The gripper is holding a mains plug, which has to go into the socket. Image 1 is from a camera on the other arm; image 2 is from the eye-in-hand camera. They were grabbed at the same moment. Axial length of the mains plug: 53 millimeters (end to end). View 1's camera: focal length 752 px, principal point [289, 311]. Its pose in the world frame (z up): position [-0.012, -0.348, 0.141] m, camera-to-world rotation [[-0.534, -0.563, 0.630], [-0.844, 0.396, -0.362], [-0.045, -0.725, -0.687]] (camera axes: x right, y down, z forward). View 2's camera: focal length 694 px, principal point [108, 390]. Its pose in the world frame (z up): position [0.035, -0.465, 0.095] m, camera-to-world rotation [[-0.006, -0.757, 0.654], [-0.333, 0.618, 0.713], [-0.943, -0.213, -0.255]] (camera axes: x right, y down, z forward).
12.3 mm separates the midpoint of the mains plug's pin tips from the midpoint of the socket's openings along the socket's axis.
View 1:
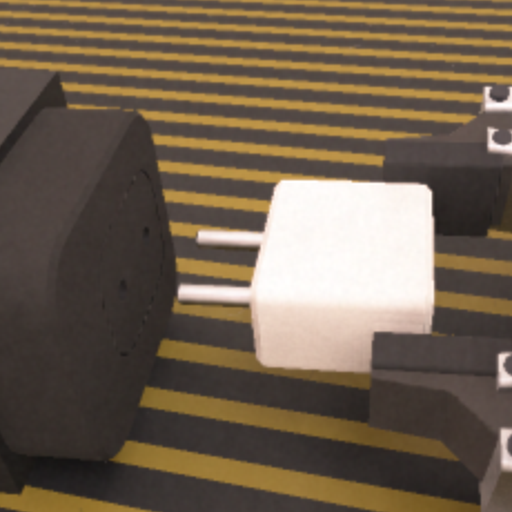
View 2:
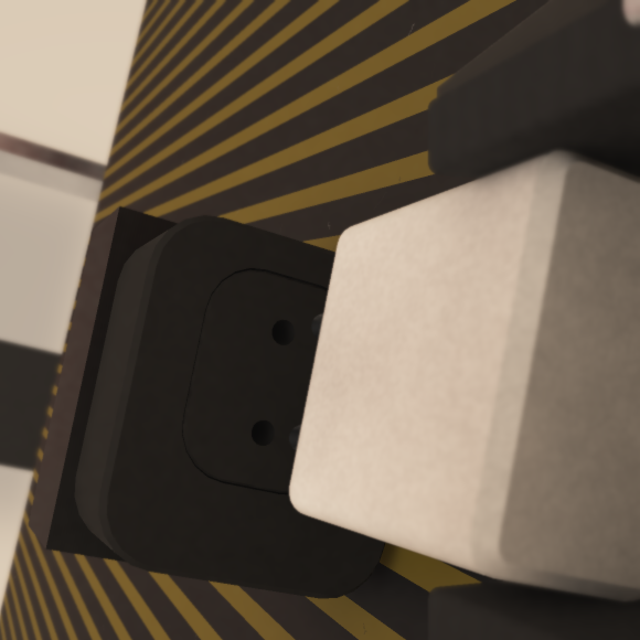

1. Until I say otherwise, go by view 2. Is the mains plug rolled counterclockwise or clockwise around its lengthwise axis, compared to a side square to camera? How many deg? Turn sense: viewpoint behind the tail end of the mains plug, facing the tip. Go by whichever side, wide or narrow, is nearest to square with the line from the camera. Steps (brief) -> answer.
Across its tip, its midline runs from [296, 450] to [323, 315]
Square to the camera, that would run from [310, 451] to [309, 313]
So it's rolled about 13° clockwise
Answer: 13 degrees clockwise
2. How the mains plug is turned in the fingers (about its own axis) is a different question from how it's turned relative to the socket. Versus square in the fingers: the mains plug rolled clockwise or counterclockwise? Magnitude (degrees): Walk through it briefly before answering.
Across its tip, its midline runs from [296, 450] to [323, 315]
Square in the fingers, that would run from [310, 451] to [310, 313]
So it's rolled about 13° clockwise
Answer: 13 degrees clockwise
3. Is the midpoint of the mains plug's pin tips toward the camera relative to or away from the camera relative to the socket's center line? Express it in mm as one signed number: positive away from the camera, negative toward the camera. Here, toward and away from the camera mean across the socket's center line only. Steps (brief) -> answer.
View 2: tip at [310, 382], socket at [273, 382]
View 1: tip at [188, 265], socket at [135, 262]
Let g be the gap along the axis, d the offset away from view 2's camera, and s the offset downward in view 2
s ≈ 0.0 mm
In view 2 it looks 6.0 mm out along the axis: 0.47 g + 0.88 d = 6.0
In view 1 it looks 11.7 mm out along the axis: 0.95 g + 0.26 d - 0.19 s = 11.7
Solving: g = 12.2 mm, d = 0.3 mm
Answer: 0.3
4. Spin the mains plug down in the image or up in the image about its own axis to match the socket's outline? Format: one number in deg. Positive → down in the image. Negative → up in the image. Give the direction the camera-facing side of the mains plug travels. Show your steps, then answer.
Across its tip, its midline runs from [296, 450] to [323, 315]
Matched to the socket, that would run from [296, 450] to [323, 315]
So it's rolled about 0°
Answer: 0
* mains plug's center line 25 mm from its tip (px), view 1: [299, 270]
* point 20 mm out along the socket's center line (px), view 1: [222, 266]
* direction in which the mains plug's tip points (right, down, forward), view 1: [-0.99, -0.05, 0.12]
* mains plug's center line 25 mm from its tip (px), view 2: [412, 381]
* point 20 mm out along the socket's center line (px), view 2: [335, 382]
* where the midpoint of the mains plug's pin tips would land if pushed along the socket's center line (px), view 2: [274, 382]
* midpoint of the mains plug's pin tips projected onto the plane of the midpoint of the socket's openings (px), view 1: [135, 262]
